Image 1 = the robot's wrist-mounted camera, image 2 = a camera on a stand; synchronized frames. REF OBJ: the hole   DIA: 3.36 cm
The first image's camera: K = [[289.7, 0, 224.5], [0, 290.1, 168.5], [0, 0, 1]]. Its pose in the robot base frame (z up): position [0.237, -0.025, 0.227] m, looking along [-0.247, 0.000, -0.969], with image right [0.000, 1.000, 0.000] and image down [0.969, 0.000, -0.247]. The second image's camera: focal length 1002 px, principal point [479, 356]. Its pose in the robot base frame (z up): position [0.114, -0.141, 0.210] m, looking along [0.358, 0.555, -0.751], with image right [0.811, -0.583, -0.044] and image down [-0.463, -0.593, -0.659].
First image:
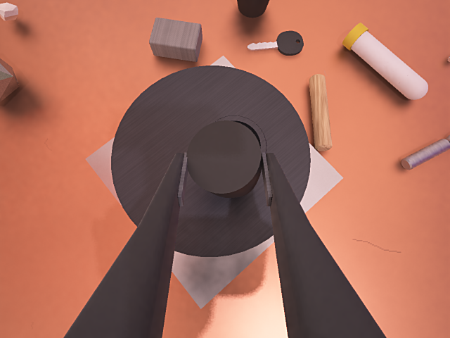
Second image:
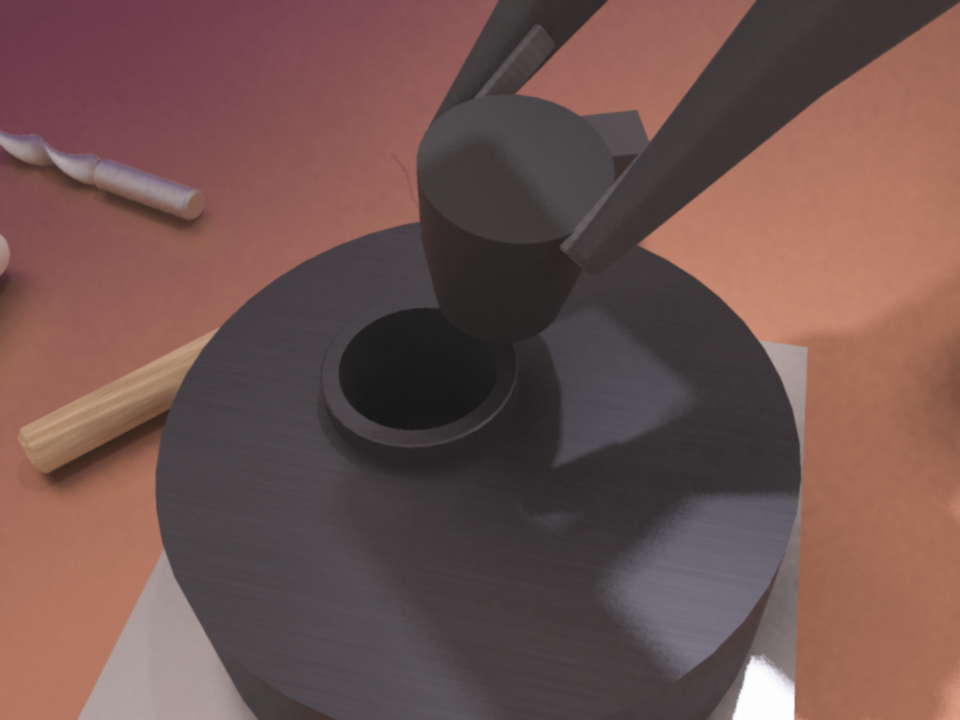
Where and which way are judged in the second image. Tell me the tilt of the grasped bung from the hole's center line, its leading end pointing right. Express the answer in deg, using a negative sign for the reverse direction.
-5.3
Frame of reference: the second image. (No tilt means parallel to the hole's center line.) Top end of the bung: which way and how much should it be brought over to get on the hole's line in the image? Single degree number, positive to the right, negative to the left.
-5.3°
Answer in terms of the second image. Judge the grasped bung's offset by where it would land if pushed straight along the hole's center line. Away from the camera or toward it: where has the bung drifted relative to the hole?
Away from it
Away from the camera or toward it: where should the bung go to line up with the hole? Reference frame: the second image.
Toward it
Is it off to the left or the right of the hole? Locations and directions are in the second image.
right
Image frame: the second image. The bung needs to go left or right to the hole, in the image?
Left
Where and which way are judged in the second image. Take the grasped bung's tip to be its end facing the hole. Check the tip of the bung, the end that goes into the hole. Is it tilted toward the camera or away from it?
Away from it
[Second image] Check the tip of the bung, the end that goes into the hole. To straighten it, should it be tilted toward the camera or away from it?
Toward the camera
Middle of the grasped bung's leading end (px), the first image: [235, 174]
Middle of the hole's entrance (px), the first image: [234, 145]
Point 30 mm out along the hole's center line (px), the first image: [235, 126]
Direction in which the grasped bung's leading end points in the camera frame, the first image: [0.19, 0.25, 0.95]
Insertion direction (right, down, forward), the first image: [0.00, 0.25, 0.97]
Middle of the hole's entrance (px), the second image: [418, 365]
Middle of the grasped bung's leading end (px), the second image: [499, 289]
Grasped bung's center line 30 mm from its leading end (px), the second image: [512, 193]
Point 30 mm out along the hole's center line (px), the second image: [404, 260]
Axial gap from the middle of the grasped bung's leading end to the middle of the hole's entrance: 9.1 mm
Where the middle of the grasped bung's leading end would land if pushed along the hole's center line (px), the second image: [500, 319]
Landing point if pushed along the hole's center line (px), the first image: [234, 178]
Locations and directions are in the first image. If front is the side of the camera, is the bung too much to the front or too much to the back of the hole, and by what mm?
Too much to the front, 21.1 mm.
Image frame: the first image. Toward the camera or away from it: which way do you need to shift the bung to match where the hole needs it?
Away
